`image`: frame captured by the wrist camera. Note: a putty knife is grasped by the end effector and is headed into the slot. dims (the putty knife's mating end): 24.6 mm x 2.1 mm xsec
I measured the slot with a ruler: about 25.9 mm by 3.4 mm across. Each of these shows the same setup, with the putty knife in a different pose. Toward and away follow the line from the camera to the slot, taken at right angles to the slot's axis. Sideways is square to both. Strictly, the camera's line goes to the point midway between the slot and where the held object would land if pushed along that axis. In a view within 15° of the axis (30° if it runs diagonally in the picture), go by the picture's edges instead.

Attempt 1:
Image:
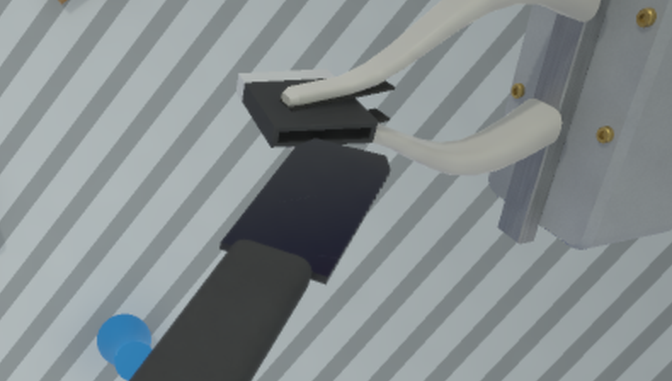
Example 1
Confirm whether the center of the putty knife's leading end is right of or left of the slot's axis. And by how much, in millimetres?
2.8 mm right
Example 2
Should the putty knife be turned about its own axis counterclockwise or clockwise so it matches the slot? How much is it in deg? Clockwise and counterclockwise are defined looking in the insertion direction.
3° counterclockwise

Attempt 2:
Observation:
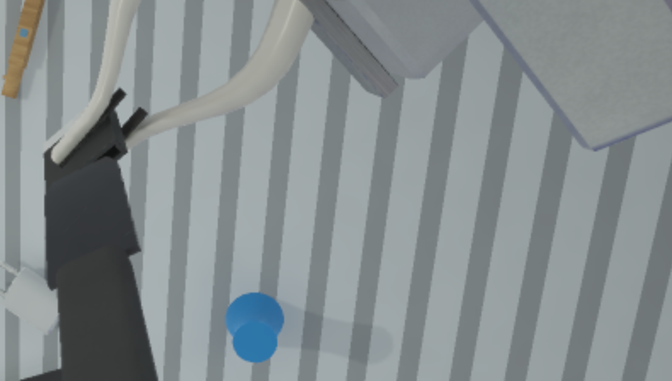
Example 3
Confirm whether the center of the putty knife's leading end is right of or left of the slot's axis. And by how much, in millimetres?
1.7 mm left
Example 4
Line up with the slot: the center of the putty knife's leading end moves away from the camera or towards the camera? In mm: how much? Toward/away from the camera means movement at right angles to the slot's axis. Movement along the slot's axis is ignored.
3.6 mm away
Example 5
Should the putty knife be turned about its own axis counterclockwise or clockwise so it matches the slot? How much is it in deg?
14° counterclockwise
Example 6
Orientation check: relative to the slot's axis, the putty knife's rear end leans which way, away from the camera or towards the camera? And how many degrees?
0°

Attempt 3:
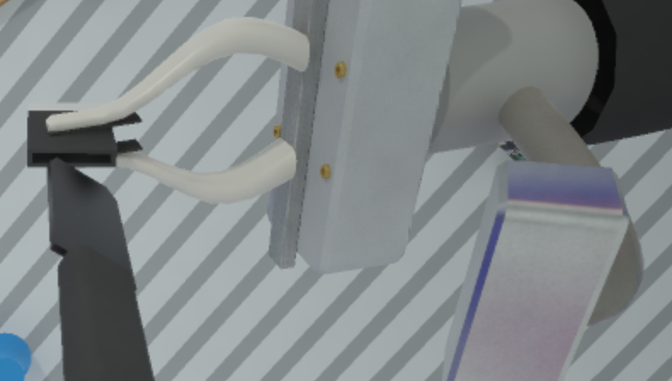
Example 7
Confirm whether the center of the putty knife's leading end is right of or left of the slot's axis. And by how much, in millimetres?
2.1 mm right
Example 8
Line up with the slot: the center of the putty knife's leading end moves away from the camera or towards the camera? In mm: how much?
1.6 mm towards
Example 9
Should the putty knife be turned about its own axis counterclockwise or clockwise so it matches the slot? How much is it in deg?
32° counterclockwise
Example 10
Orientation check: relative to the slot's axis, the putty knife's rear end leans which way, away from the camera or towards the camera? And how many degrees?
0°

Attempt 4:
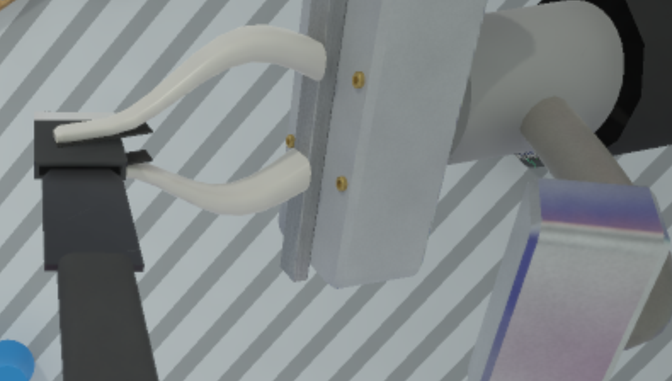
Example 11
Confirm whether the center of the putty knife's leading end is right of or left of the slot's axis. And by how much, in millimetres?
0.0 mm
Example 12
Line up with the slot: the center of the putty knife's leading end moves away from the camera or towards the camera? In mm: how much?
0.0 mm
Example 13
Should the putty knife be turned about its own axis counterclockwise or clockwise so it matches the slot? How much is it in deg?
0°
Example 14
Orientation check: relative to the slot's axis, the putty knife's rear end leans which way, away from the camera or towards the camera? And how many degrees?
0°

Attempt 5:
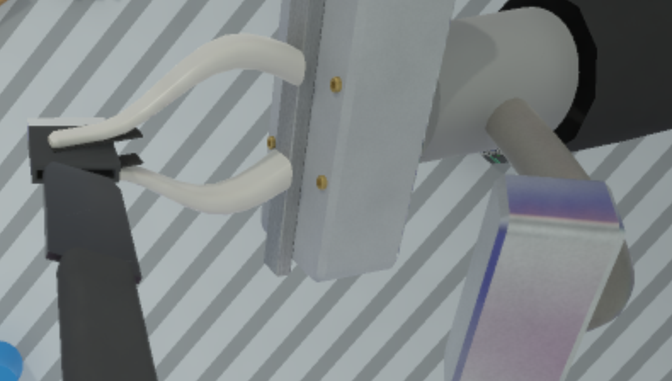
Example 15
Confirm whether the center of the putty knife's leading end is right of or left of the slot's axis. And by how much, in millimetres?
1.6 mm right
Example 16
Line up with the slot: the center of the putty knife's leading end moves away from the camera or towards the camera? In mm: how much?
5.0 mm away
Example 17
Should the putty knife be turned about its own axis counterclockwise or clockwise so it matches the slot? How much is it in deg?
17° counterclockwise

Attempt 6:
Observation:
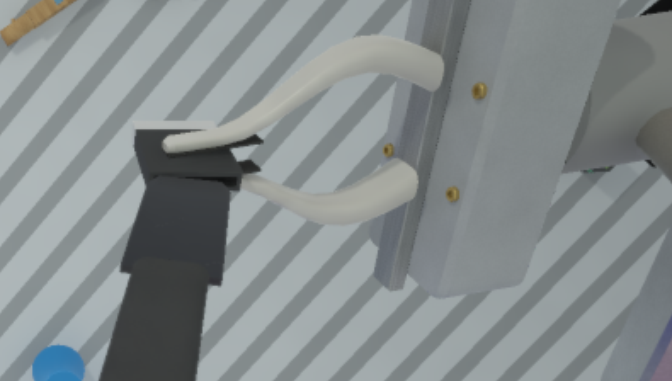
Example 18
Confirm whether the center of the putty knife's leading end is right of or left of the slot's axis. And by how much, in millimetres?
1.1 mm left
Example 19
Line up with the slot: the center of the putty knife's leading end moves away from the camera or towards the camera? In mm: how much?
2.6 mm away
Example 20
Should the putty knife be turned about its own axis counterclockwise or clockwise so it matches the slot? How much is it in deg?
0°
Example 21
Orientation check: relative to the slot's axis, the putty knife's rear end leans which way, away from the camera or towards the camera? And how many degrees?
8° towards

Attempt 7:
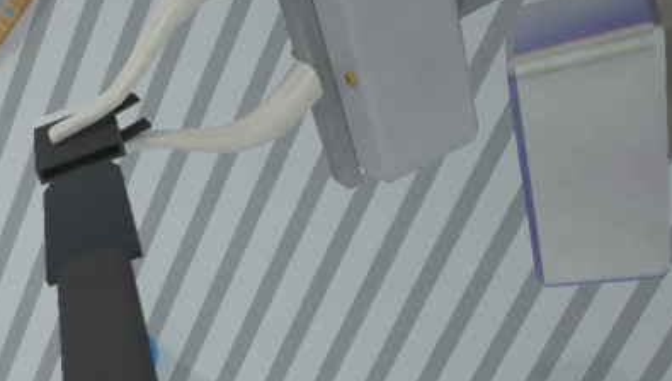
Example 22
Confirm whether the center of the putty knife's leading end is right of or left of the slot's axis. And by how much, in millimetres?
0.3 mm left
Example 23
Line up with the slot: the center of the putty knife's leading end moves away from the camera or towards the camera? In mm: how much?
0.0 mm
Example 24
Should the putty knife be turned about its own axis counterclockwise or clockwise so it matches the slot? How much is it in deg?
0°
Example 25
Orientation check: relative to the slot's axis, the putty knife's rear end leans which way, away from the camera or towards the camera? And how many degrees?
0°

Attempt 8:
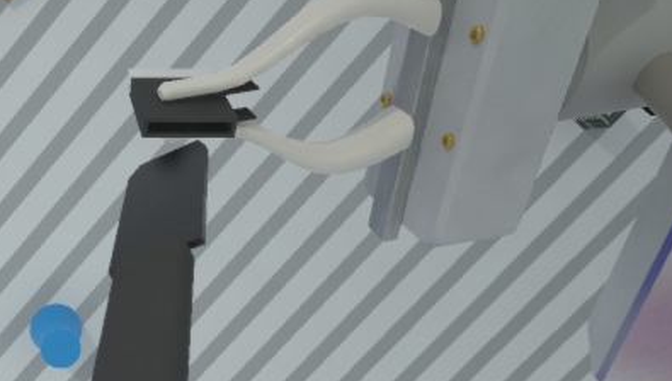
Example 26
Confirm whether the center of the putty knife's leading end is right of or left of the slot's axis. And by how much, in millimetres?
8.4 mm left
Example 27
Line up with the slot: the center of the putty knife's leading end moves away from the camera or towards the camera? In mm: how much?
0.1 mm towards
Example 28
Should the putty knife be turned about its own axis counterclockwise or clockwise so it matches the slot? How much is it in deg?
32° clockwise
